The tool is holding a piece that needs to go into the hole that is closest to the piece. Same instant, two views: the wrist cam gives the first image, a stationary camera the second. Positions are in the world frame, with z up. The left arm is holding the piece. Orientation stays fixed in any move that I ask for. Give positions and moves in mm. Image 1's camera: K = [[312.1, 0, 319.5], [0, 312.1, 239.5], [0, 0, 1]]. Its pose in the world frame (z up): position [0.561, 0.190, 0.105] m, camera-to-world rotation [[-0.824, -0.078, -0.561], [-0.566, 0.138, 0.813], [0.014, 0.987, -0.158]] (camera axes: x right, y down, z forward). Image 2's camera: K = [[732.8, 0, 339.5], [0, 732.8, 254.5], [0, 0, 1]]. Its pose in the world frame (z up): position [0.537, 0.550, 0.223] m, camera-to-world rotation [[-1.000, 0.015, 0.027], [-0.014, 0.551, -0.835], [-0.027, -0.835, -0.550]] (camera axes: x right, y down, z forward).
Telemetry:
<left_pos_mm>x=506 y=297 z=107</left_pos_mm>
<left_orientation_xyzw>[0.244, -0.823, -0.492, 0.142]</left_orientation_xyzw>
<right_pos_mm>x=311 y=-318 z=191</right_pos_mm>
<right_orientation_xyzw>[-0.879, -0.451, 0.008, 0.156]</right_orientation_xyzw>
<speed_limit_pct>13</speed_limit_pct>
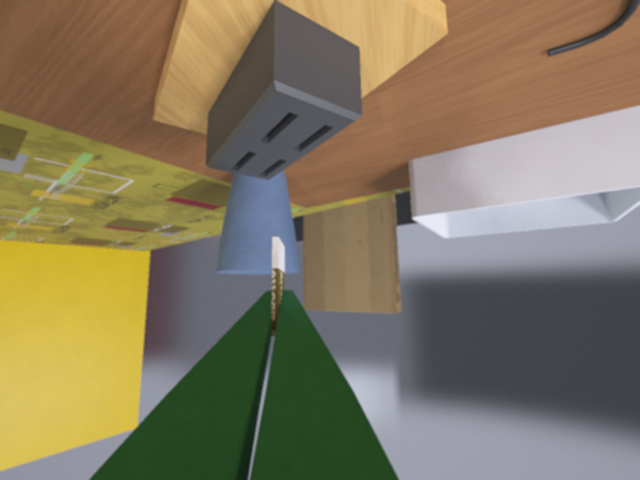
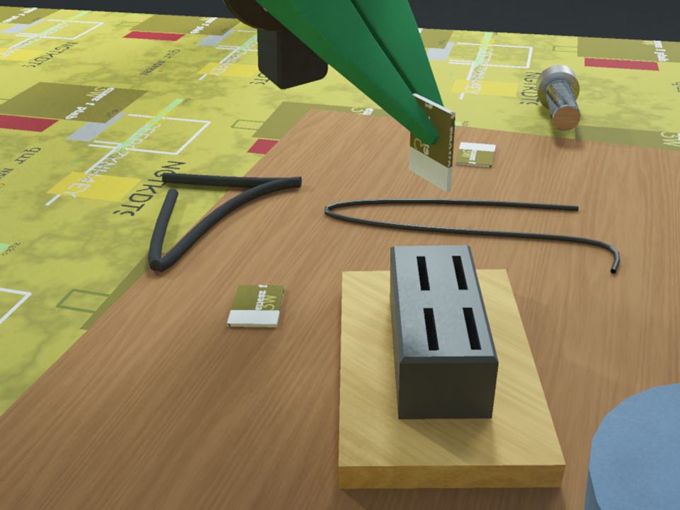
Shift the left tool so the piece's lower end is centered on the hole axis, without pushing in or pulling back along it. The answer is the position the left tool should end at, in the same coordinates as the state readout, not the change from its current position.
x=507 y=297 z=107

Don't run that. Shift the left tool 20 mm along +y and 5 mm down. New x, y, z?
x=506 y=317 z=102
